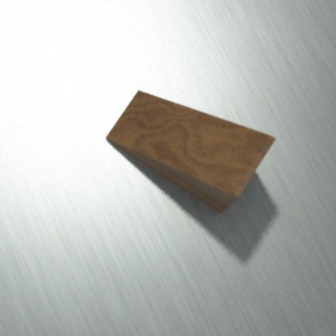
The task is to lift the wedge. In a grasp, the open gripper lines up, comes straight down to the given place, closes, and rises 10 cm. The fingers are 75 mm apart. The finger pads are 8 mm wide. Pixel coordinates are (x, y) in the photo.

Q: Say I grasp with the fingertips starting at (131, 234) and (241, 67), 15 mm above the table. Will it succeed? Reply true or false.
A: true
